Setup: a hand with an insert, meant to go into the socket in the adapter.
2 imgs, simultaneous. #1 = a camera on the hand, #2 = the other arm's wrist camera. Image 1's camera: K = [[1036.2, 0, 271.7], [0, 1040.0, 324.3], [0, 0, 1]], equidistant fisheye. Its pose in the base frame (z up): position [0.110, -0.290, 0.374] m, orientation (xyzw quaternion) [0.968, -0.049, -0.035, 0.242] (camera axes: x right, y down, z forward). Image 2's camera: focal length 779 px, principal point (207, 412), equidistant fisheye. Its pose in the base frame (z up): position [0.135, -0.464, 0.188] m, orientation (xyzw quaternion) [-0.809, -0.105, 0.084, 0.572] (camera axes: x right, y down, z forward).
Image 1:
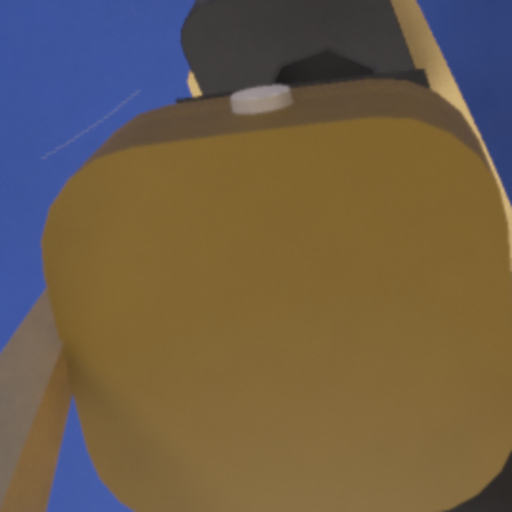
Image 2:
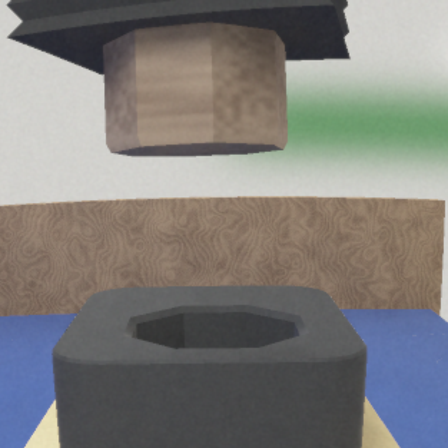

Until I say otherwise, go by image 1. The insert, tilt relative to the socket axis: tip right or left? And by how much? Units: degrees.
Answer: 3° right
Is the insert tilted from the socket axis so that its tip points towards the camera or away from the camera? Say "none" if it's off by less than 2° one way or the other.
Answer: Away
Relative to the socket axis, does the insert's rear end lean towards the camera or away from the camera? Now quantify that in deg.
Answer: 5° towards
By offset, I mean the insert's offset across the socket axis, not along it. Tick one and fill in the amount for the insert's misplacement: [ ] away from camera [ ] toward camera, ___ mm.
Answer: Away from camera, 0.7 mm
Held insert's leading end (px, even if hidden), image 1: (317, 158)
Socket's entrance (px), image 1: (326, 113)
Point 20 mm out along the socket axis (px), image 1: (327, 143)
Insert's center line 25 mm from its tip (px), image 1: (310, 197)
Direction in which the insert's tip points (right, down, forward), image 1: [0.09, -0.41, 0.91]
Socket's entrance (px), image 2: (215, 324)
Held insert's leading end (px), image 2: (198, 150)
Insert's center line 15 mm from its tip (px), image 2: (195, 50)
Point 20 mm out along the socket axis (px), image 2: (214, 192)
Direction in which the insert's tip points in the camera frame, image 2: [0.03, 0.97, 0.25]
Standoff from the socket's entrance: 26.3 mm
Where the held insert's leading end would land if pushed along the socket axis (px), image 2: (201, 324)
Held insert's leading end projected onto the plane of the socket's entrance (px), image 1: (316, 116)
